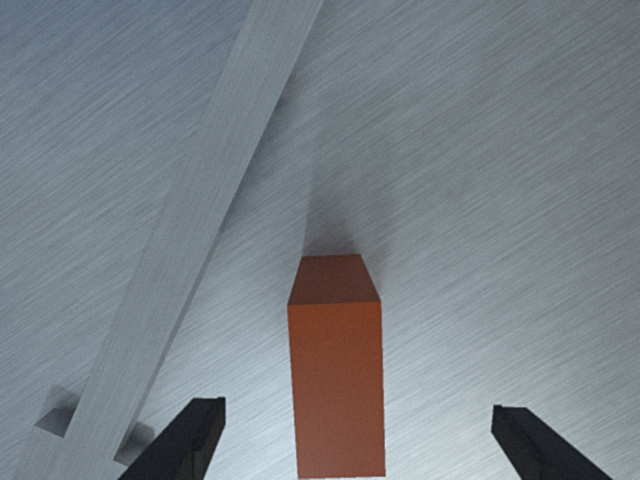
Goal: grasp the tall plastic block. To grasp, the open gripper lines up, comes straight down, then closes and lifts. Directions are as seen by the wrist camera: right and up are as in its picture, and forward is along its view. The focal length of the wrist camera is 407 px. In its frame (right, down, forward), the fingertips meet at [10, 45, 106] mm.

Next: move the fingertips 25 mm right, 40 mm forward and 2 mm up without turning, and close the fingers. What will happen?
A finger hits the tall plastic block on the way in.

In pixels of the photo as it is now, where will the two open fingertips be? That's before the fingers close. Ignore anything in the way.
[320, 358] and [512, 364]

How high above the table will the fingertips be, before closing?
48 mm
